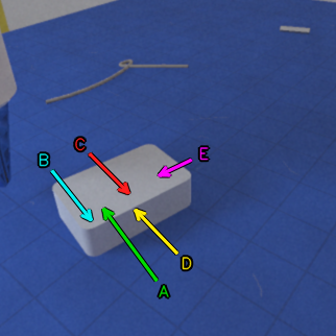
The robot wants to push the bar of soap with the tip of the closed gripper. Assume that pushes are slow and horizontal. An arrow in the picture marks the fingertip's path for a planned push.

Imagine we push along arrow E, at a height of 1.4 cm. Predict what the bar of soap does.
It slides along with almost no turn.
